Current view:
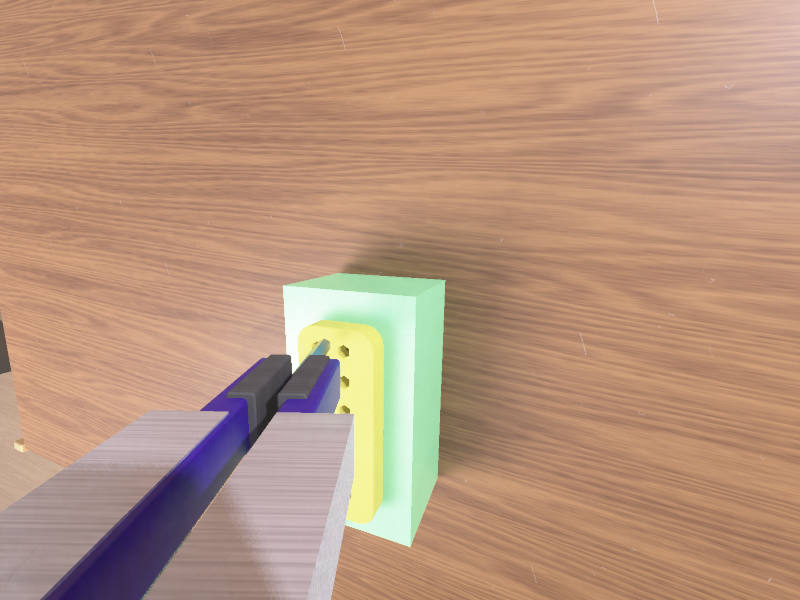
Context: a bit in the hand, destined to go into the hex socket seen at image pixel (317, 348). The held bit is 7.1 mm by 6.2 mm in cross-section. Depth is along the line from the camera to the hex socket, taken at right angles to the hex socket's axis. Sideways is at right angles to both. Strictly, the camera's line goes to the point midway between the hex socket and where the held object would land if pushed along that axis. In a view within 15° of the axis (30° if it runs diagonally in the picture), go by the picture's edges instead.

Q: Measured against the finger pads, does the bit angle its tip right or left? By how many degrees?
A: 0°
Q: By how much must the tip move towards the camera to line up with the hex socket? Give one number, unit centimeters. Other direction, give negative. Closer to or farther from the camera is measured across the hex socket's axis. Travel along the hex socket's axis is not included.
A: -1.0
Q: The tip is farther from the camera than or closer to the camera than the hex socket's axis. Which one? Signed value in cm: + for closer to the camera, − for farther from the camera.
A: 1.0
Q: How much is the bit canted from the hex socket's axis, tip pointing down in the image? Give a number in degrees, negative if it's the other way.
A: -9
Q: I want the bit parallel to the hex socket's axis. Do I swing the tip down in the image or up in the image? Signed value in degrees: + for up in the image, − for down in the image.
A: -9
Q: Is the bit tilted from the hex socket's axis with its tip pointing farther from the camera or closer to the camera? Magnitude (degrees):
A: farther, 19°
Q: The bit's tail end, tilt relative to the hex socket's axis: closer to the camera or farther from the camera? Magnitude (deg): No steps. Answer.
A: closer, 19°
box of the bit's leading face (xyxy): [319, 339, 329, 350]
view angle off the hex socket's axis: 39°
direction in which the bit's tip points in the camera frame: [0.00, -0.16, 0.99]
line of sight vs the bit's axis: 20°
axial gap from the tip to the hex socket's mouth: 0.6 cm
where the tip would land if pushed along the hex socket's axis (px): (331, 341)
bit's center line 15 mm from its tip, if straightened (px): (307, 354)
